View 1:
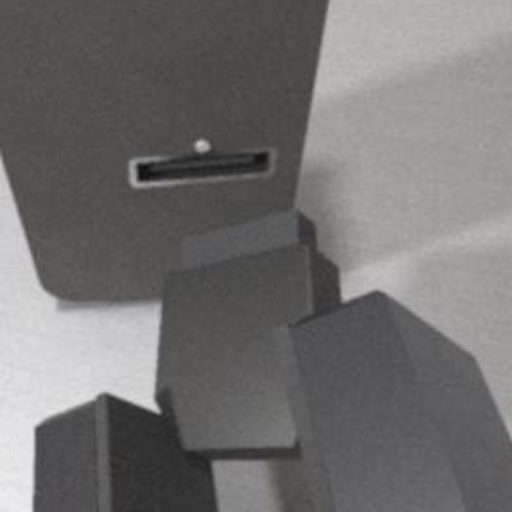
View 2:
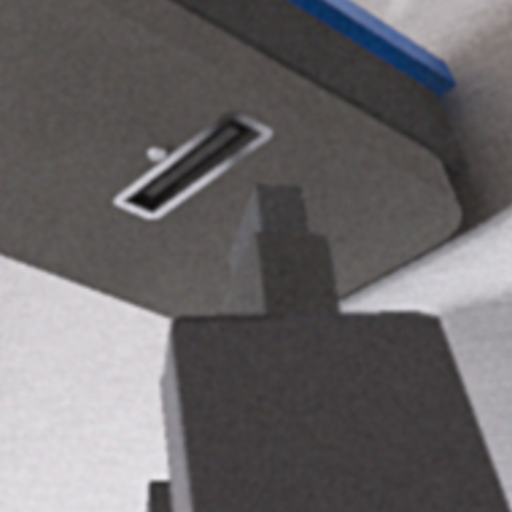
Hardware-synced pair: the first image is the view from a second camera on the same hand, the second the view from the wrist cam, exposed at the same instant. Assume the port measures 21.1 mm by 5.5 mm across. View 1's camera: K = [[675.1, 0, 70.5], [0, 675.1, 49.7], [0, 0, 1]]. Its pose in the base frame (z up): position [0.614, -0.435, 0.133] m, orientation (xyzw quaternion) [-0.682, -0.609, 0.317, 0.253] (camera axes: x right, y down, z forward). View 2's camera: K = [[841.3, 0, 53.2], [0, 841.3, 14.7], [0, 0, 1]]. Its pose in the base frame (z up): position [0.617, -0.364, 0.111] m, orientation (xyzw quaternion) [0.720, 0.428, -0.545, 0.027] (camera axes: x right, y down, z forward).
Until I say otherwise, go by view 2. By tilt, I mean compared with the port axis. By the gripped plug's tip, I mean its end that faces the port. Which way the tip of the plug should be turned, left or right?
It should be turned to the left.
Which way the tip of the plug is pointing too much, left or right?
It points too much to the right.
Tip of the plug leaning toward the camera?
Yes
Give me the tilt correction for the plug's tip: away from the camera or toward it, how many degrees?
Away from the camera, 10°
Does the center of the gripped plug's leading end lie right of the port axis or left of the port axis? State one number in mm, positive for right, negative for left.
7.6
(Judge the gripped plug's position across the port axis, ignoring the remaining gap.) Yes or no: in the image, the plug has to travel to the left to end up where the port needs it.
Yes
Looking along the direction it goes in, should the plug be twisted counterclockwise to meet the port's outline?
No.
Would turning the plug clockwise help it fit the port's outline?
Yes.
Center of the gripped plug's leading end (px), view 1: (245, 230)
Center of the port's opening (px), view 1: (202, 167)
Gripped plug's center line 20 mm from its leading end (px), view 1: (246, 365)
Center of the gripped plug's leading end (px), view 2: (262, 220)
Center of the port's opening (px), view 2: (190, 168)
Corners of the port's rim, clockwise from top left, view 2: (121, 200), (232, 116), (264, 133), (152, 214)
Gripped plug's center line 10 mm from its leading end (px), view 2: (272, 303)
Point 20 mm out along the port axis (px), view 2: (213, 313)
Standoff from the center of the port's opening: 8.6 mm
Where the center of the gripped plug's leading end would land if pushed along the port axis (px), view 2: (249, 162)
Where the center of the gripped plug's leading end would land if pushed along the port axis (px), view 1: (235, 185)
